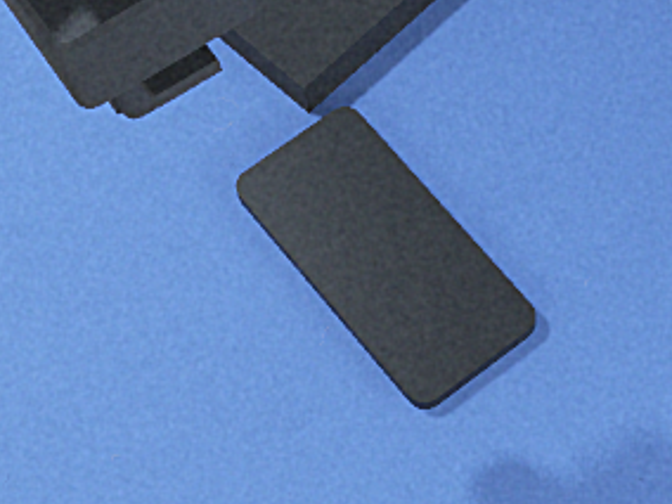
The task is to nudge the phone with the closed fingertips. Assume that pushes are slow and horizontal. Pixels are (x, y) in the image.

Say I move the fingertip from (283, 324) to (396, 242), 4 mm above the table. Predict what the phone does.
It slides along with almost no turn.
